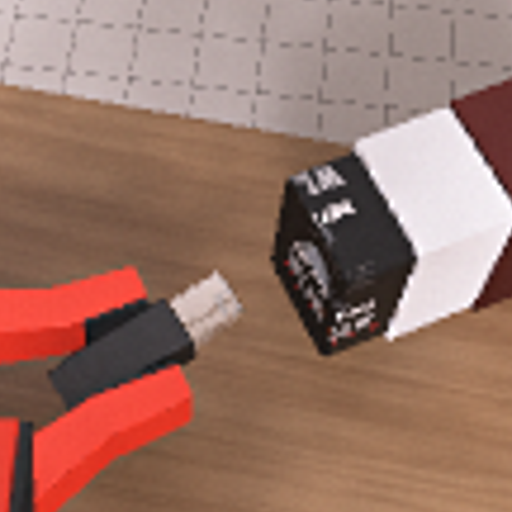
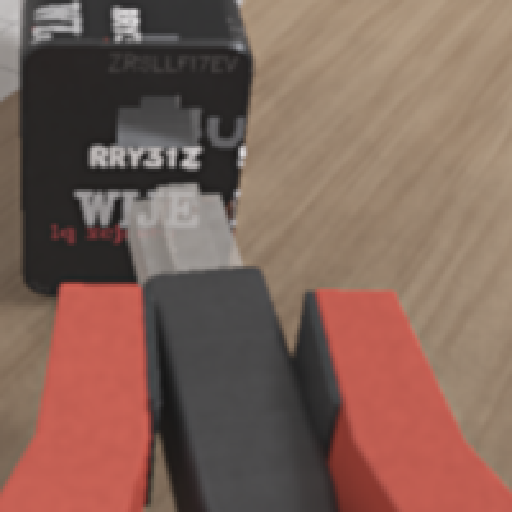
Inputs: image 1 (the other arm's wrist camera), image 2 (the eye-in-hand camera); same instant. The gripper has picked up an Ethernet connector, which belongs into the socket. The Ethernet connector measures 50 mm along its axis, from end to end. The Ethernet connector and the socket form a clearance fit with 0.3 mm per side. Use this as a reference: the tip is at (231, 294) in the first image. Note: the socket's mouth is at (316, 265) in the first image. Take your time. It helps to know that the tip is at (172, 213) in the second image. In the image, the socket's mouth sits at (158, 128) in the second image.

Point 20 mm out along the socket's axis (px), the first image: (245, 293)
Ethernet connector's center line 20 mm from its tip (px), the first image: (164, 337)
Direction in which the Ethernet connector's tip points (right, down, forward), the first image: [0.85, -0.53, 0.07]
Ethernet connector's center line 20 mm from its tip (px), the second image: (206, 336)
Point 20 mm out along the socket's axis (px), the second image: (168, 209)
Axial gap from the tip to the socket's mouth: 24.0 mm
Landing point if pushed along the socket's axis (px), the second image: (159, 115)
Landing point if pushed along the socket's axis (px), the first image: (317, 261)
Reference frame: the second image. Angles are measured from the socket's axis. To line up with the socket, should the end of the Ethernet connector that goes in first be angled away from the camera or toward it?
away
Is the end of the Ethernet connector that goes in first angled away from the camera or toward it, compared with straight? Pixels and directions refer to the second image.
toward
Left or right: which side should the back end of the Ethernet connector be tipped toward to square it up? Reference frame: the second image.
Left
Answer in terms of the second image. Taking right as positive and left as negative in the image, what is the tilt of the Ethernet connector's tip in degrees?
-6°
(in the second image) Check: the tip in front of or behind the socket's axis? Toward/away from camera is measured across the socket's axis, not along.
In front
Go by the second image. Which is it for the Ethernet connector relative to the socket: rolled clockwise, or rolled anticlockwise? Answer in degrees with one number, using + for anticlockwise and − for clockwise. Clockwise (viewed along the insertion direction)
0
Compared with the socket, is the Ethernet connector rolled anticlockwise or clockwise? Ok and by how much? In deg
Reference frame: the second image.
0 degrees
